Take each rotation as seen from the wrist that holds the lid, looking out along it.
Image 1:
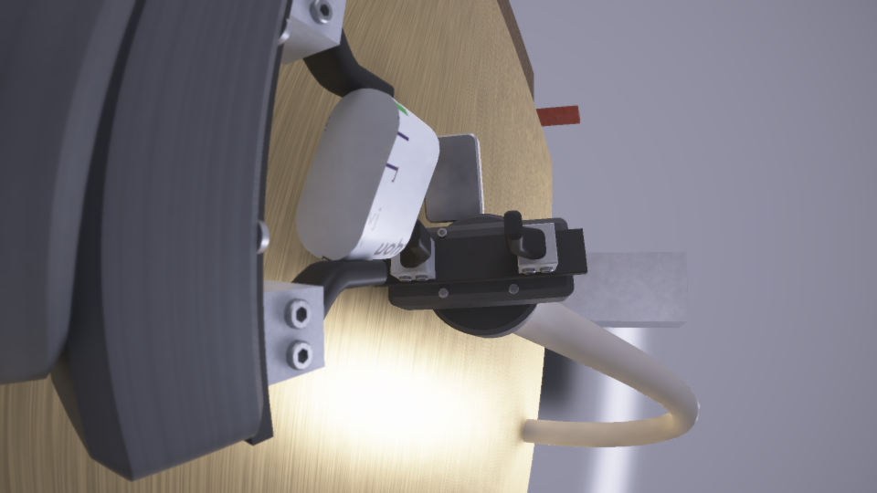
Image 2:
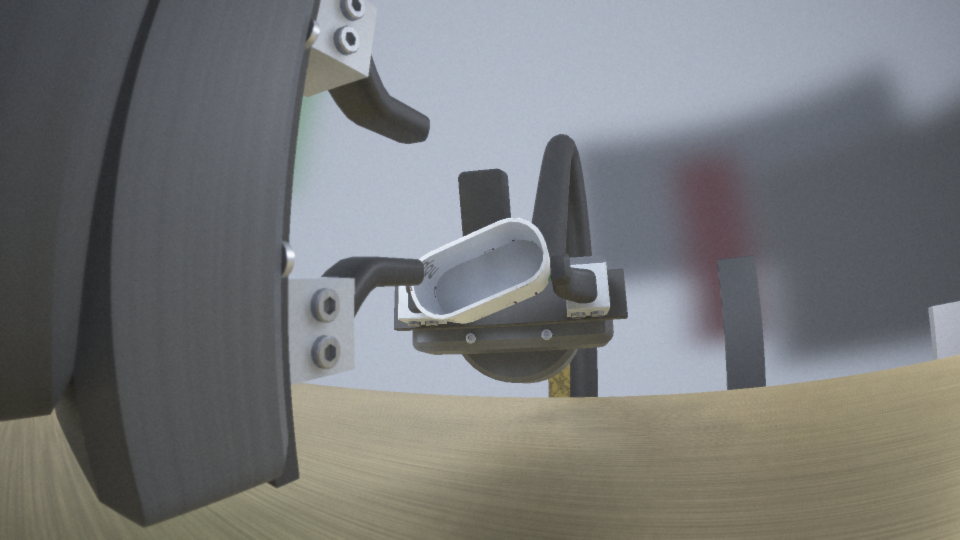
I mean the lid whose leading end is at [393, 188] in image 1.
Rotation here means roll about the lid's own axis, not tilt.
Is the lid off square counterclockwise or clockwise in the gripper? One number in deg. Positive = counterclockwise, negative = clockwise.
-20

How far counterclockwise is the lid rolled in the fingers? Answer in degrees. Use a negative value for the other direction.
-20
